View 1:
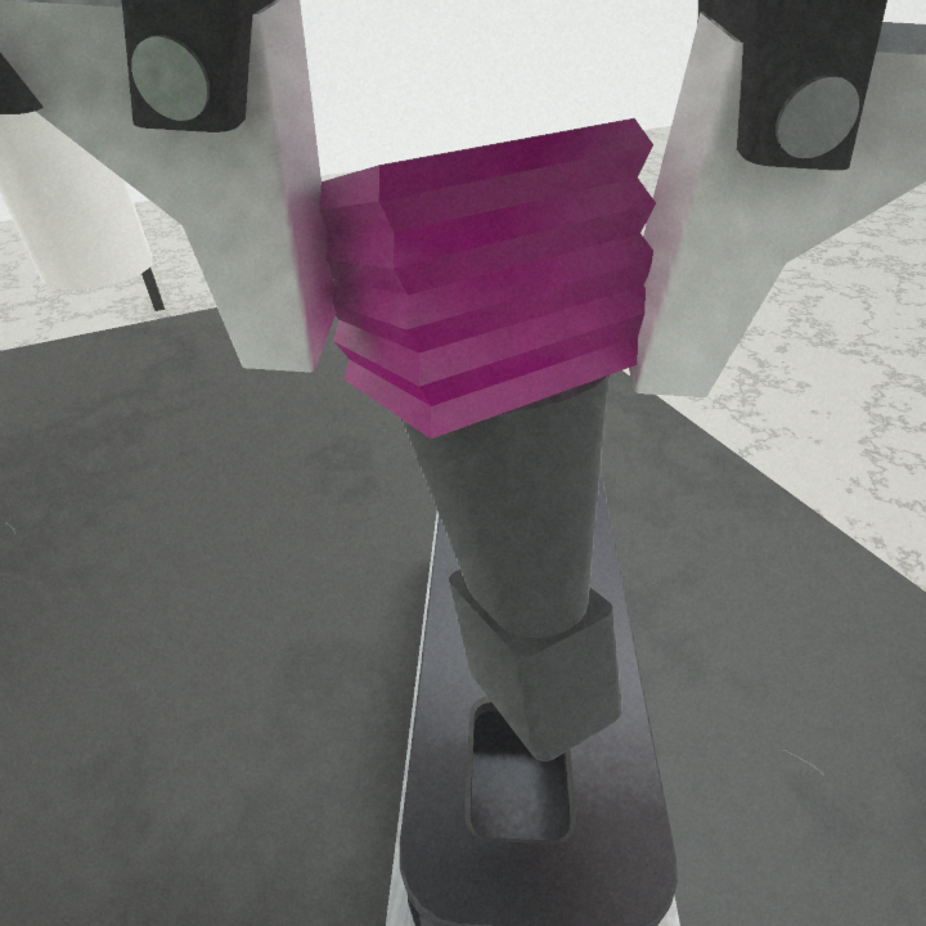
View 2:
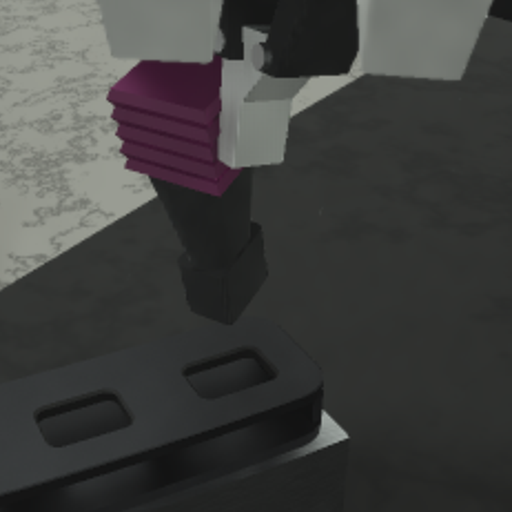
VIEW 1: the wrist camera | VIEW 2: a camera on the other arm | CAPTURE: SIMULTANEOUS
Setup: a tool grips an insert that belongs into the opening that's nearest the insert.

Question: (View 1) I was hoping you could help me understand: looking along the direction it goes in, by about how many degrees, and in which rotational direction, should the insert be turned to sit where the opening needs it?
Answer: 31° clockwise
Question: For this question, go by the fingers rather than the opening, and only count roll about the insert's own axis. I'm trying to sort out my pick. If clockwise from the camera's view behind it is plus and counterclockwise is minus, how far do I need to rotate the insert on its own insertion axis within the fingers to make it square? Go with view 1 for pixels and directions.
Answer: 29°
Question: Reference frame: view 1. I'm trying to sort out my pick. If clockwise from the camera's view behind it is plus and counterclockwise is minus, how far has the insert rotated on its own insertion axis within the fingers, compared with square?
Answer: -29°
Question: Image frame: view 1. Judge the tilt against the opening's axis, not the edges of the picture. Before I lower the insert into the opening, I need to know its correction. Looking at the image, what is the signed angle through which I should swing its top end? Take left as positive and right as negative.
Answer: -11°
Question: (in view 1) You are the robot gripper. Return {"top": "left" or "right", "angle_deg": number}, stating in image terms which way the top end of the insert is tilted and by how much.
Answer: {"top": "left", "angle_deg": 11}
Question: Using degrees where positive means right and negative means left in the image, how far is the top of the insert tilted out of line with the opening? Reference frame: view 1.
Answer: -11°
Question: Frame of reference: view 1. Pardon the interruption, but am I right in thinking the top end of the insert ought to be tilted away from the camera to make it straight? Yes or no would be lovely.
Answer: No
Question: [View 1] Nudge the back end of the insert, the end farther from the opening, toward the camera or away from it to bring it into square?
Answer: Toward the camera
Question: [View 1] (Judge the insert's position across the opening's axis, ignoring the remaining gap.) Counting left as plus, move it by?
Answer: 2.5 mm
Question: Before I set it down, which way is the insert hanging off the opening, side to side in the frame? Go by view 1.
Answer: Right
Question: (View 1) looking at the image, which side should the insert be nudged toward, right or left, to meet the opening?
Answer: left
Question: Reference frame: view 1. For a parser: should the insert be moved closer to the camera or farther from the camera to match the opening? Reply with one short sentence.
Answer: It should be moved farther from the camera.
